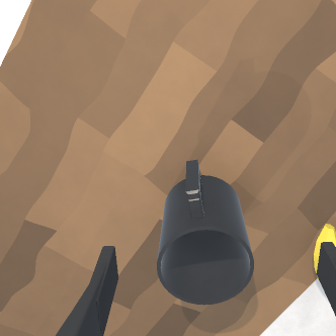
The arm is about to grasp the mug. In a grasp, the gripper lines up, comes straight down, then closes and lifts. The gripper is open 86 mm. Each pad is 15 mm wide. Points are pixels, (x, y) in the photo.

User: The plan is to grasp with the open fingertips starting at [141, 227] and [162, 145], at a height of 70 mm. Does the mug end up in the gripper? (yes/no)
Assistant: no
